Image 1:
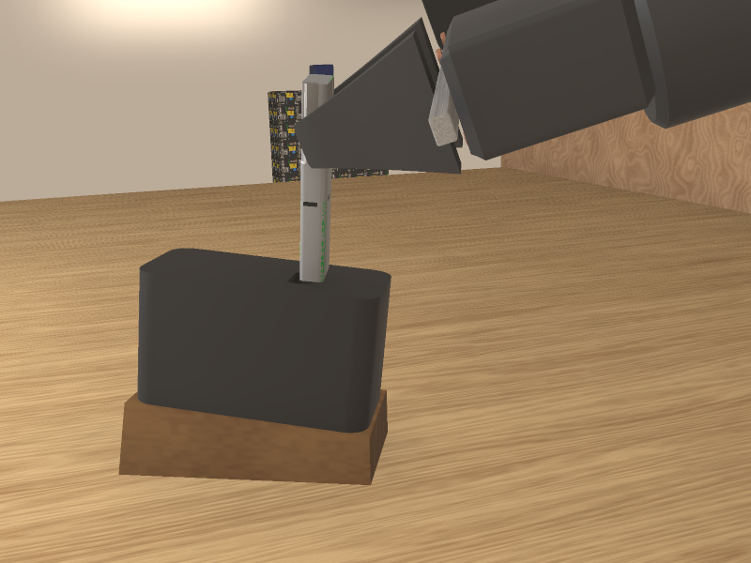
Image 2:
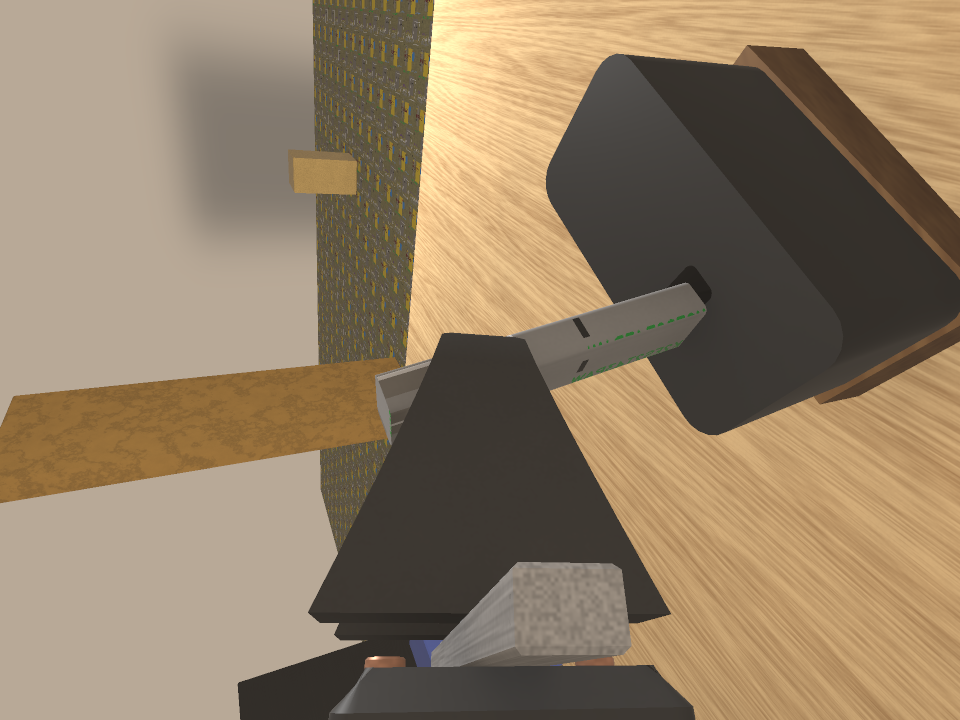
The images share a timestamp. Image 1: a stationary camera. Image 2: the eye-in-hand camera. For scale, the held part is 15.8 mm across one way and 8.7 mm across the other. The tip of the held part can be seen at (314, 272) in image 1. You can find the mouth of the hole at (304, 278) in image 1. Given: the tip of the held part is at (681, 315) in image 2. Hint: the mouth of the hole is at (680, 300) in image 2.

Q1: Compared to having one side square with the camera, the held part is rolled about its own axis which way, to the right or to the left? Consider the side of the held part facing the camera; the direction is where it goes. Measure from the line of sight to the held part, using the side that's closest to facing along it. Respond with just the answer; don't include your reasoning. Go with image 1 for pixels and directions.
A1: Left
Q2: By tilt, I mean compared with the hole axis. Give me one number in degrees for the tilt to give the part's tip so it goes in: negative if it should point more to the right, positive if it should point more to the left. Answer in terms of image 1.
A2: +3°
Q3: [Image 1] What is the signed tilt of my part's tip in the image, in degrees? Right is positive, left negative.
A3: 3°
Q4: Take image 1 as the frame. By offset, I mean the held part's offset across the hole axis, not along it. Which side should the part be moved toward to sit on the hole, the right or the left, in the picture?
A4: left
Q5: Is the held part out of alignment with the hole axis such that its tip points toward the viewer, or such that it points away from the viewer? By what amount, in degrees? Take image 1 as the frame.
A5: Away, 10°
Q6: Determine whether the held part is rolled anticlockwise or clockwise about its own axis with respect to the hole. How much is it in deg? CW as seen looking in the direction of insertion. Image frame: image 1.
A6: Anticlockwise, 3°
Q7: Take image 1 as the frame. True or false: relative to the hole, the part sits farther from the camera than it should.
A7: False
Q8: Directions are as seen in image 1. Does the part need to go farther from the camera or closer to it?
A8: Farther from the camera, by 0.9 mm.
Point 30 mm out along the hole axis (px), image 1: (309, 198)
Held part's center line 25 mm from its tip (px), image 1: (315, 209)
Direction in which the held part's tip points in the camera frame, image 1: [-0.05, 0.91, 0.42]
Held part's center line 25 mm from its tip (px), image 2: (589, 345)
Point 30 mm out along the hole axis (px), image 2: (581, 321)
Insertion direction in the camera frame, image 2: [0.86, -0.20, 0.48]
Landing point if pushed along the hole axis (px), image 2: (689, 313)
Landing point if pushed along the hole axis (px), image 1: (314, 279)
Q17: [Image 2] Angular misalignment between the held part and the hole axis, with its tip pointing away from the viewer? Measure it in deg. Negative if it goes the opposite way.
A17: -10
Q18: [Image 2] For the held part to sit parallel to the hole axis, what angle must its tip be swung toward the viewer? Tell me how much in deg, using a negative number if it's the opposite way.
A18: -10
